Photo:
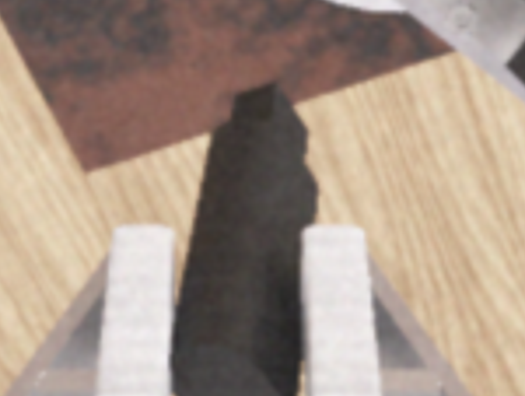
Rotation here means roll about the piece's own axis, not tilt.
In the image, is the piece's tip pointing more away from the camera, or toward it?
away

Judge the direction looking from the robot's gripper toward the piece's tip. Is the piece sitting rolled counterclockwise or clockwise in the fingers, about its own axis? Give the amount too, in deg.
counterclockwise, 29°

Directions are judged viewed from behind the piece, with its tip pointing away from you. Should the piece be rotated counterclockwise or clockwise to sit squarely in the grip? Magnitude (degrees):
clockwise, 29°

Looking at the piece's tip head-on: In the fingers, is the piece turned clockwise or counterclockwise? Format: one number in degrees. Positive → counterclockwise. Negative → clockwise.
-29

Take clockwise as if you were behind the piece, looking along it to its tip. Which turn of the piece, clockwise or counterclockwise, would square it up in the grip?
clockwise
